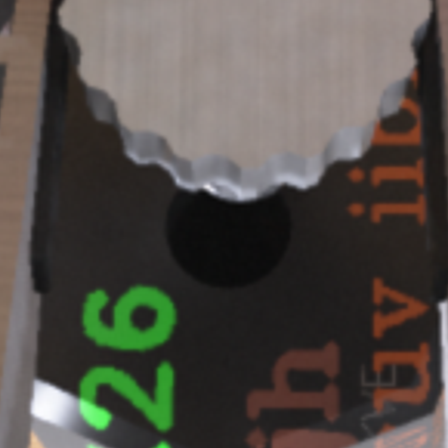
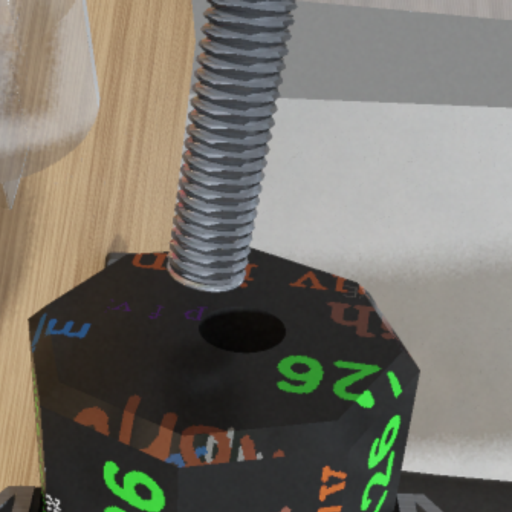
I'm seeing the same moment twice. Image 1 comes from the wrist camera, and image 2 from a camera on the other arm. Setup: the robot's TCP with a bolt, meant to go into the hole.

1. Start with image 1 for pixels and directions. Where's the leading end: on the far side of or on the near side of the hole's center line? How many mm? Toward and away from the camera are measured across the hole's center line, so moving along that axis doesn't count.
4.8 mm to the far side
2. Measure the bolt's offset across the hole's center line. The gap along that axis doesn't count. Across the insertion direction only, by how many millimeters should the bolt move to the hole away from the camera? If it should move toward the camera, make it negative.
-4.8 mm
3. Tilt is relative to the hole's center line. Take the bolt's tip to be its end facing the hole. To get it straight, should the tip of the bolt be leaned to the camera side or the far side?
Lean it 7° to the camera side.
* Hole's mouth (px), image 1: (228,225)
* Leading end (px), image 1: (241,144)
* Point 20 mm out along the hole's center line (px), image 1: (211,152)
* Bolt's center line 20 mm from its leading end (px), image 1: (242,88)
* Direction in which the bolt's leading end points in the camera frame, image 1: [0.04, 0.37, 0.93]
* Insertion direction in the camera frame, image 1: [0.10, 0.46, 0.88]
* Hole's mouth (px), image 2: (242,329)
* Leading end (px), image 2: (205,274)
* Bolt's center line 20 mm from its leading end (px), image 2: (232,115)
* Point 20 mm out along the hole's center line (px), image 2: (252,179)
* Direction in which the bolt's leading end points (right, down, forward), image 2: [-0.15, 0.82, 0.55]
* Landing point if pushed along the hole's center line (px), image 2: (203,317)
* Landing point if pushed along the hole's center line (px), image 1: (245,167)
